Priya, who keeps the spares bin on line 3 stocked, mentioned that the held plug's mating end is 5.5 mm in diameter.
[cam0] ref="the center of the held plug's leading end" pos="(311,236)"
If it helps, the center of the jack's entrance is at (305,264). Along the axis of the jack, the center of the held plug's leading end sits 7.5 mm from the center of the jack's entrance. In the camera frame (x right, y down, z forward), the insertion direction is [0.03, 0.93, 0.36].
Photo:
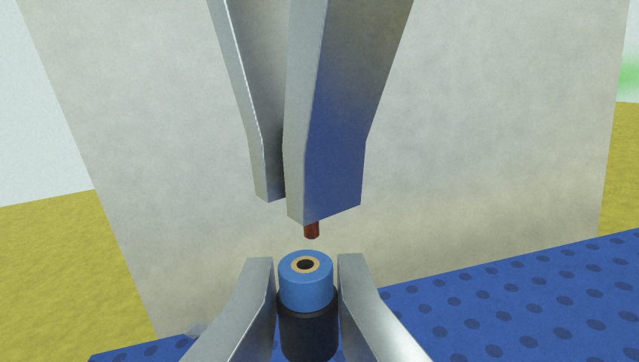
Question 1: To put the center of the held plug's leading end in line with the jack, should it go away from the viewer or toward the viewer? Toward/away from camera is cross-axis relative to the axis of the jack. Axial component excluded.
toward

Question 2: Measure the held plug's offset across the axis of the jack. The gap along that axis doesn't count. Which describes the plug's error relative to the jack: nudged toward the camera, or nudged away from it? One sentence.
It's nudged away from the camera.

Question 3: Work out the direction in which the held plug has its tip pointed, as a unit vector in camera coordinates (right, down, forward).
[0.03, 0.93, 0.36]

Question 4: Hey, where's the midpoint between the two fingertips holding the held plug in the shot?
(305,199)

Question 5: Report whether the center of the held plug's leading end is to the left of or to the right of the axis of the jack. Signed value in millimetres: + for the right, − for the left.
2.7

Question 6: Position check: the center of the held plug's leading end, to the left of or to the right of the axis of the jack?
right
